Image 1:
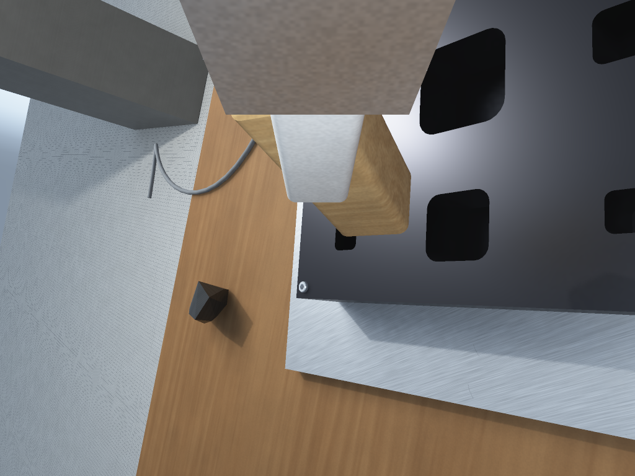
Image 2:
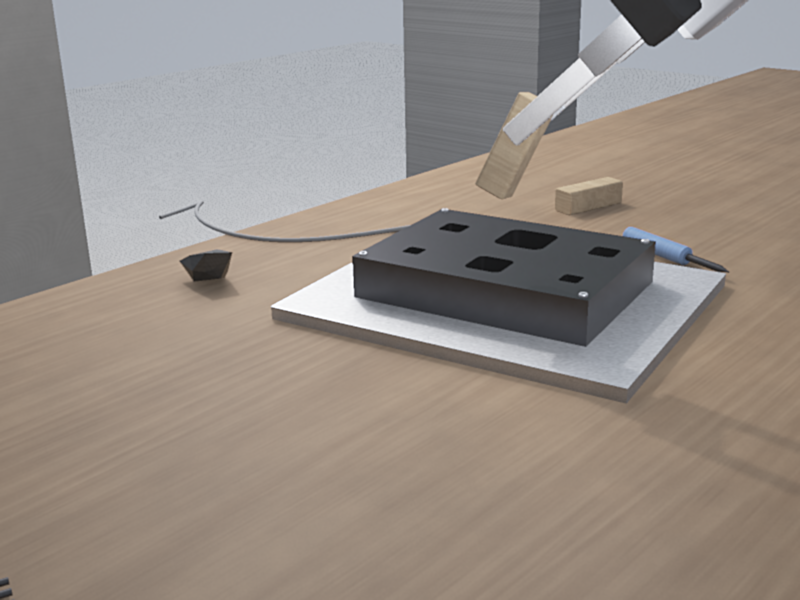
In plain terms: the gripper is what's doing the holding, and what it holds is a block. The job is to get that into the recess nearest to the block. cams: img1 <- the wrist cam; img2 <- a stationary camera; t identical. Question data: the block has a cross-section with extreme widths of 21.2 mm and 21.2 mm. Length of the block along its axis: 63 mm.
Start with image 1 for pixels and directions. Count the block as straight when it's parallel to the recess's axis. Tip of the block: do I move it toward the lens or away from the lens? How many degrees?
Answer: Toward the lens, 17°

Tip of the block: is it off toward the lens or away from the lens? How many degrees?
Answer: Away from the lens, 17°

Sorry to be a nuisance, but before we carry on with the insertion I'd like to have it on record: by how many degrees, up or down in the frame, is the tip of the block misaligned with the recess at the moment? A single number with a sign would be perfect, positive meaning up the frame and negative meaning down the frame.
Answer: -19°

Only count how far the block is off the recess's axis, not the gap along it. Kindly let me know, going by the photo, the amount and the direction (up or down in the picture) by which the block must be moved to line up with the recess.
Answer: Up, 0.7 mm

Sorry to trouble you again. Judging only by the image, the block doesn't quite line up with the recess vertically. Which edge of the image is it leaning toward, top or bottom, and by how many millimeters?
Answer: Bottom, 0.7 mm

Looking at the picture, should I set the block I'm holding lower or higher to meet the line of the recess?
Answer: higher

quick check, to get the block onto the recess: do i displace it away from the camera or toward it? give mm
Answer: away from the camera, 3.3 mm

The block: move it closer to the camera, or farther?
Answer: Farther

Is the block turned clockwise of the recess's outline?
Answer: No.

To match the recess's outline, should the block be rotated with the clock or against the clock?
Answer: with
